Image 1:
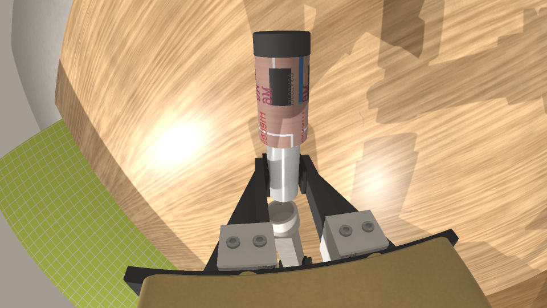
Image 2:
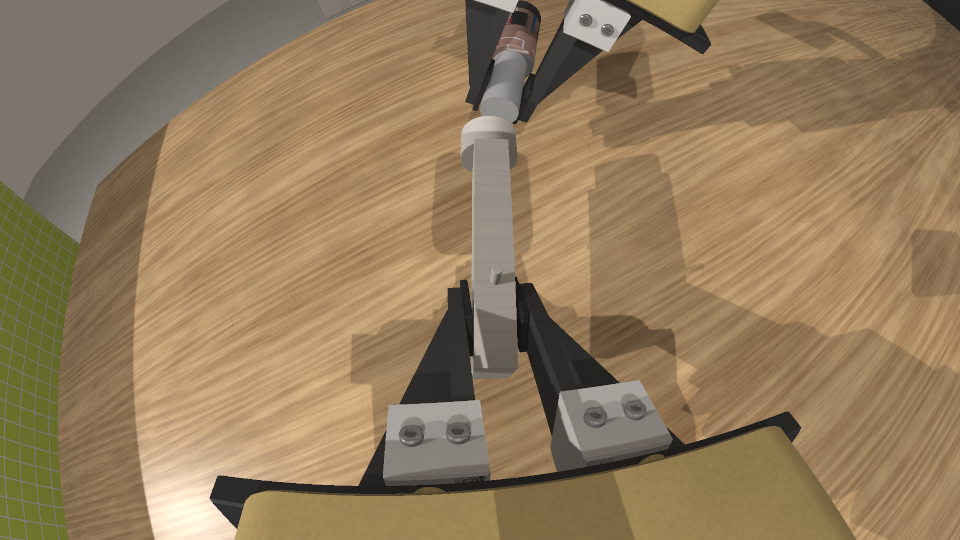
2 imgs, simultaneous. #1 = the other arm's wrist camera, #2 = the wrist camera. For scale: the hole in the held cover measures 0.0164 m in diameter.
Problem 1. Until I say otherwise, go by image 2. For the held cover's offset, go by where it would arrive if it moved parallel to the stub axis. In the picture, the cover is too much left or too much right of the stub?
Too much left

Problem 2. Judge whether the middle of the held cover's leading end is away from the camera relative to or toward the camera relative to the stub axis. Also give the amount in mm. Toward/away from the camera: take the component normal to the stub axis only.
Toward, 0.6 mm

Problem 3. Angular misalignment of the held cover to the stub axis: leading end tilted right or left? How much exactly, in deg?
Left, 10°

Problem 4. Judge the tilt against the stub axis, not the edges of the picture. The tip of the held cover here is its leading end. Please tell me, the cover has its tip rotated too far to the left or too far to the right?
Too far to the left.
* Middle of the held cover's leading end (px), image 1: x=279, y=210
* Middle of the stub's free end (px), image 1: x=283, y=191
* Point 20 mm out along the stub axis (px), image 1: x=283, y=216
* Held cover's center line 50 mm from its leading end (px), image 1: x=293, y=255
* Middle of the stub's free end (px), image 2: x=499, y=111
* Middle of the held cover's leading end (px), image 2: x=488, y=134
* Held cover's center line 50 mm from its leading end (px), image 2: x=491, y=256
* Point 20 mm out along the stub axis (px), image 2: x=491, y=147
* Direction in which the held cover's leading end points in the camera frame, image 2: [0.00, -0.92, 0.39]
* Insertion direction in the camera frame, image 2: [0.18, -0.90, 0.40]
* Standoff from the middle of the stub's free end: 14.1 mm
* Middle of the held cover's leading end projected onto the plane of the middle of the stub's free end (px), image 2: x=494, y=109
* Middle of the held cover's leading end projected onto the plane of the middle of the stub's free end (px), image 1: x=279, y=192
